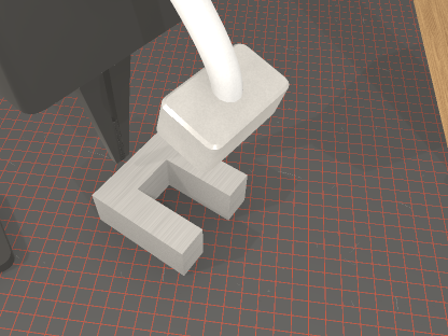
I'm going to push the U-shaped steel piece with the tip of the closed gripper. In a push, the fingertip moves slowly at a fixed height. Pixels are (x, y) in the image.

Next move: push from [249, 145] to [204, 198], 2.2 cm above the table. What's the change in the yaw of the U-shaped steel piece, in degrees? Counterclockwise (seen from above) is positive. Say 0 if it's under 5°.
-24
